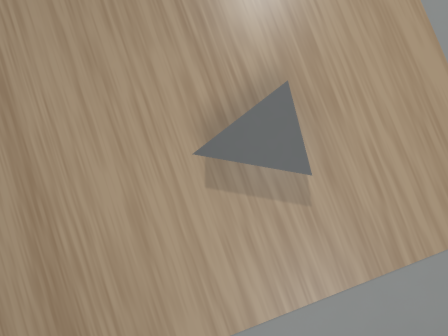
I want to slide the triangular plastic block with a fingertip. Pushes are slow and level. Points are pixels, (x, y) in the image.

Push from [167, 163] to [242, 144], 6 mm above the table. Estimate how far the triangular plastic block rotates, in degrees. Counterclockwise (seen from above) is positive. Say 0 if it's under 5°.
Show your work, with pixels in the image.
In the image, it goes mostly right.
The center of mass is at [265, 137].
The push's line passes through the center of mass.
Pushing right, through the center of mass, slides it with almost no turn.
Answer: 0
